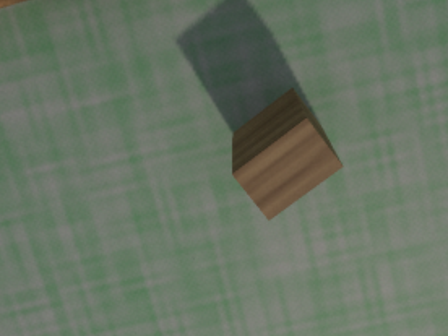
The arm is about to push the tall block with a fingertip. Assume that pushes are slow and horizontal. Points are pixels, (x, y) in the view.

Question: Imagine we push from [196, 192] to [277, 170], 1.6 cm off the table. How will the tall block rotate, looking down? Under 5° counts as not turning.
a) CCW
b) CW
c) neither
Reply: a
